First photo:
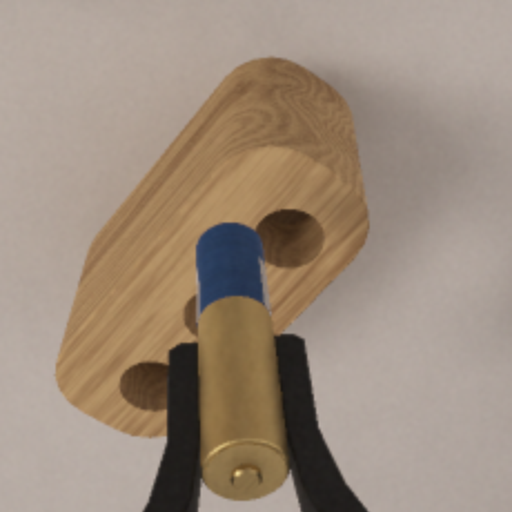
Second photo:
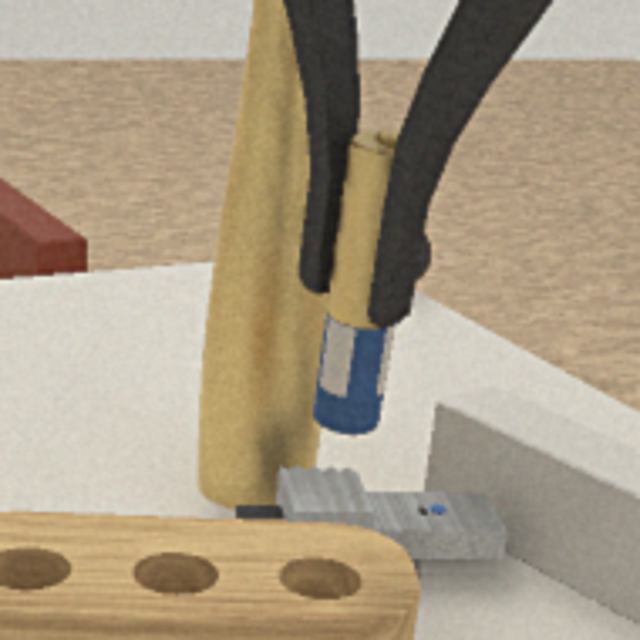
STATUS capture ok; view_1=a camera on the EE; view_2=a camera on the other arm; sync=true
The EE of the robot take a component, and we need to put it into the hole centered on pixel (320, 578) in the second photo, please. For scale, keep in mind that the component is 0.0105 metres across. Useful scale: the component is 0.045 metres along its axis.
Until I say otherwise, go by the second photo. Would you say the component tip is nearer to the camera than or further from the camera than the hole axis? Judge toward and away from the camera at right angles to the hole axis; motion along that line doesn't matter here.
Further
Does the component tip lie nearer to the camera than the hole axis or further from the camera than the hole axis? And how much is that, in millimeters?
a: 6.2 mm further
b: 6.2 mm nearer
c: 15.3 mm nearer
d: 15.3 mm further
d
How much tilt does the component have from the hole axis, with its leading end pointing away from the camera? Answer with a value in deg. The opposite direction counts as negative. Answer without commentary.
5
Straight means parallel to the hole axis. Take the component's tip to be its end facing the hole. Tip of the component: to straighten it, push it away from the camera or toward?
Toward
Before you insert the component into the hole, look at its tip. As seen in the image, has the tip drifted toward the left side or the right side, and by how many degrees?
The left side, 2 degrees
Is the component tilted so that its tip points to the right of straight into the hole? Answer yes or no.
no
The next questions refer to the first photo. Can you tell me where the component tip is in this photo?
(229, 248)
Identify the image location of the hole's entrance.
(288, 239)
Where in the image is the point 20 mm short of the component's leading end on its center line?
(235, 334)
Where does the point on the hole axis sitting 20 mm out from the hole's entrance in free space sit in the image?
(290, 309)
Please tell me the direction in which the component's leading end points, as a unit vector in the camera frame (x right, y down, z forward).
[-0.10, -0.50, 0.86]
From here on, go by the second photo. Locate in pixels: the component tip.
(345, 420)
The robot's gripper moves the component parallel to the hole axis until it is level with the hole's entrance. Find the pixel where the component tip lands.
(333, 533)
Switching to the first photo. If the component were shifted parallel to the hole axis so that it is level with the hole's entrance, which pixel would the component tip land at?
(233, 182)
